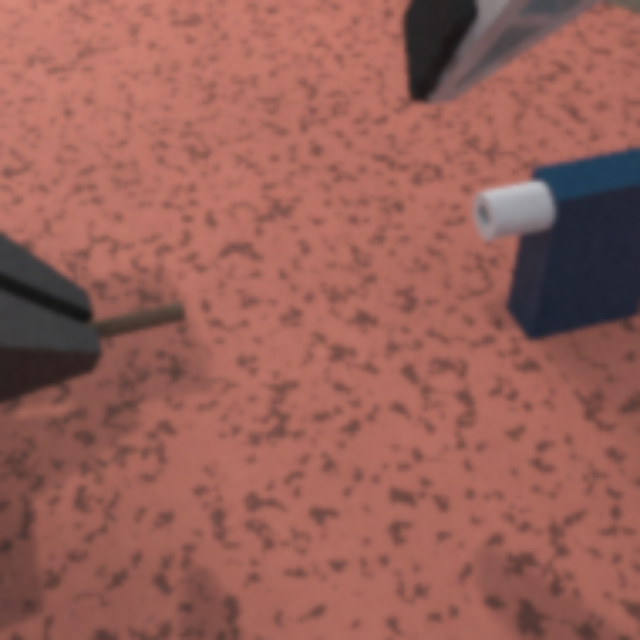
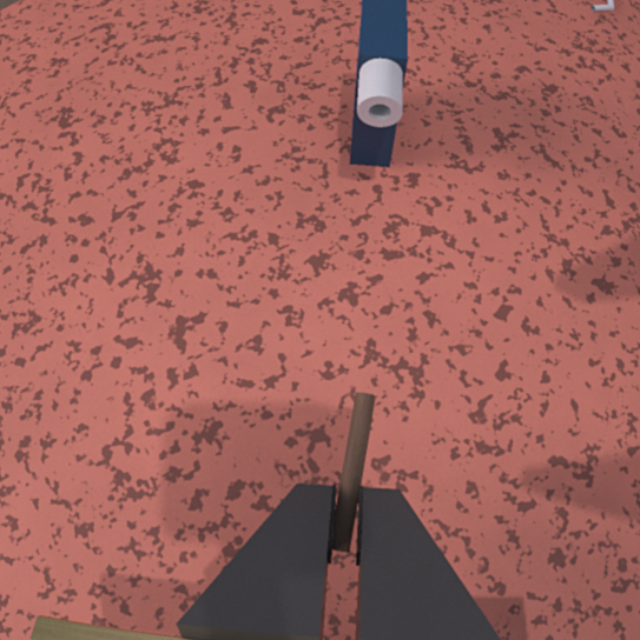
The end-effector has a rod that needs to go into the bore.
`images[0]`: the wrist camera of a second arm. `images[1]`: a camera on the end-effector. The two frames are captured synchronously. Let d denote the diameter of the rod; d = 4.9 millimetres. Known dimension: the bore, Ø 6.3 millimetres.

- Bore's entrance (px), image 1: (483, 216)
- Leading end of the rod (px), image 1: (184, 310)
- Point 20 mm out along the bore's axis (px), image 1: (411, 231)
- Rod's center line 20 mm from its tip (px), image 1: (105, 328)
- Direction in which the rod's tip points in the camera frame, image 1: [0.98, -0.22, 0.05]
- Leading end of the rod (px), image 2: (365, 394)
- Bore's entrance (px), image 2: (379, 111)
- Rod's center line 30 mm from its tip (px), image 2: (344, 521)
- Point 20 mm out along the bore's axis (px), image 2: (378, 164)
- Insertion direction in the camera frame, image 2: [0.06, -0.95, 0.30]
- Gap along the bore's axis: 80.0 mm
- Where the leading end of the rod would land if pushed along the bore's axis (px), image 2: (377, 136)
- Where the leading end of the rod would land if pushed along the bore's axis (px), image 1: (479, 248)

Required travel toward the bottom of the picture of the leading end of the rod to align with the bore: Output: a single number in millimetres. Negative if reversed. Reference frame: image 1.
-7.8

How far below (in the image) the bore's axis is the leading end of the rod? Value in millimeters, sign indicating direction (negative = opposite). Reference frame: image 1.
7.8

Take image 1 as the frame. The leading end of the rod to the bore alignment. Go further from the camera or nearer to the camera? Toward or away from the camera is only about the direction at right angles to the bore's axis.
Nearer

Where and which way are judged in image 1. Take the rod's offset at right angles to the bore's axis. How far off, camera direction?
7.4 mm too far from the camera.

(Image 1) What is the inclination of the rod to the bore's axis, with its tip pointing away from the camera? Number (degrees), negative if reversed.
-9

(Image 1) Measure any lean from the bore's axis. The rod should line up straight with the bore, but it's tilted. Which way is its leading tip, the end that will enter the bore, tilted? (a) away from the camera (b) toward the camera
b
